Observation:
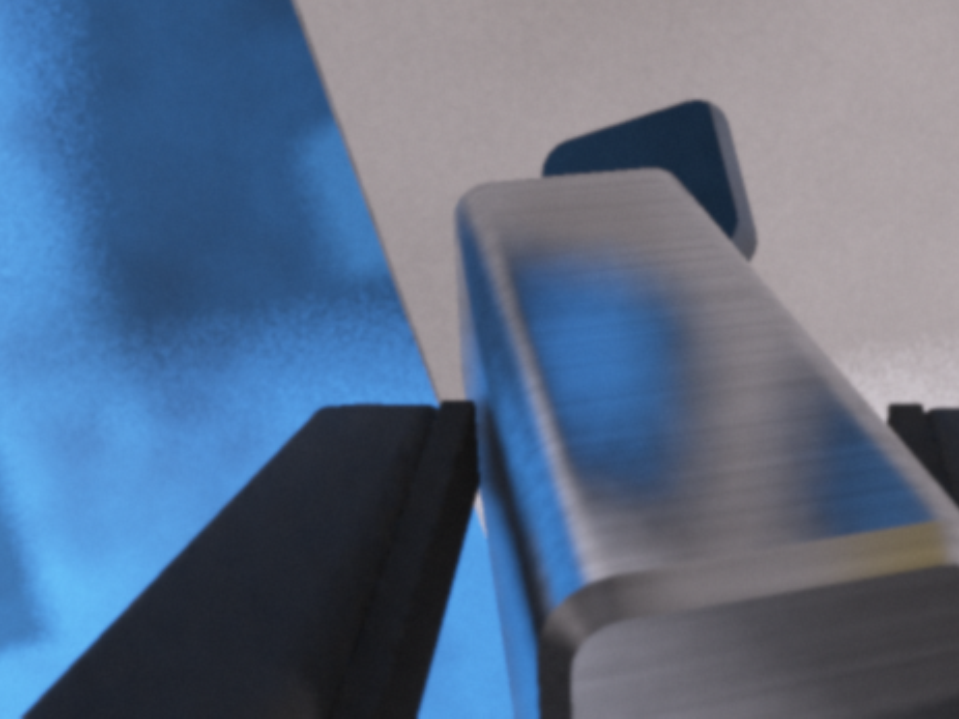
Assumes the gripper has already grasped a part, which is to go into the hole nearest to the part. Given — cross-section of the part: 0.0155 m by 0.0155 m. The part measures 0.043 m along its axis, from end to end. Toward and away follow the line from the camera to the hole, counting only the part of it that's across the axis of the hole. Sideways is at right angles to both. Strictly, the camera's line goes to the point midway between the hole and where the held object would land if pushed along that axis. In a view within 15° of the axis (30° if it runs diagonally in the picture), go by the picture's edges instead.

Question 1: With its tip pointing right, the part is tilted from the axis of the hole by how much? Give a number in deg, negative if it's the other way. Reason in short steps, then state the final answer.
Tip at (572, 280)
30 mm back along its center line: (684, 543)
If it were straight, that would be at (684, 543)
The difference has a component of 0.0 px left
At about 23.73 px/mm, that's 0.0 / 23.73 = 0.0 mm
Its back end leans asin(0.0 / 30) = 0° that way
Answer: 0

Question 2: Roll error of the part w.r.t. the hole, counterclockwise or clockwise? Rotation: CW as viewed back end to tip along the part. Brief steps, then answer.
Across its tip, its midline runs from (470, 291) to (669, 270)
Matched to the hole, that would run from (474, 314) to (666, 247)
So it's rolled about 14° clockwise
Answer: clockwise

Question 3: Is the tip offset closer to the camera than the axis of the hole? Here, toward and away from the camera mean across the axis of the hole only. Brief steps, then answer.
Tip at (572, 280), hole at (652, 209)
Gap along the axis ≈ 20.4 mm
Pushed straight in, it lands at (533, 190)
Its miss has a component of 77.3 px closer to the camera
Scale that way ≈ 10.89 px/mm
Offset = 77.3 / 10.89 = 7.1 mm
Answer: yes

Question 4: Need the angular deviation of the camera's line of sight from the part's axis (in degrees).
24 deg

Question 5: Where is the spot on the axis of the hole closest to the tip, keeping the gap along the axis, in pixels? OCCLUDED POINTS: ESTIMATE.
(718, 301)

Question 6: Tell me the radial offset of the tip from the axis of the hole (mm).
10.7 mm
